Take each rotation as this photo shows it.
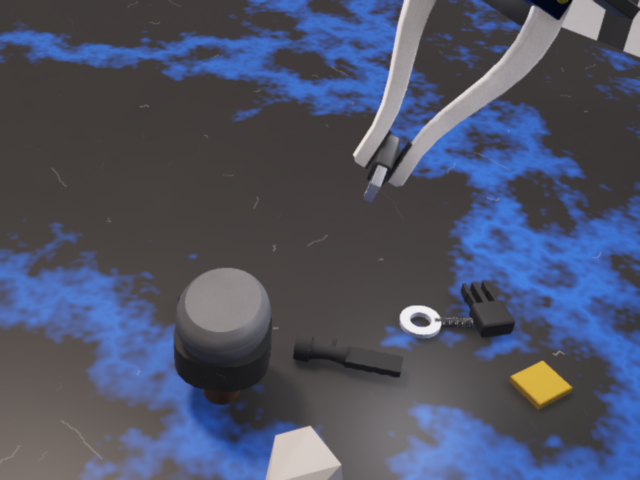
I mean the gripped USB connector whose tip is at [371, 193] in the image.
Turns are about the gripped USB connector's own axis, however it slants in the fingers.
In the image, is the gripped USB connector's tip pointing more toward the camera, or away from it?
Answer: Toward

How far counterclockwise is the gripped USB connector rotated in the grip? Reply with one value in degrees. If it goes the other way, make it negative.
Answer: 13
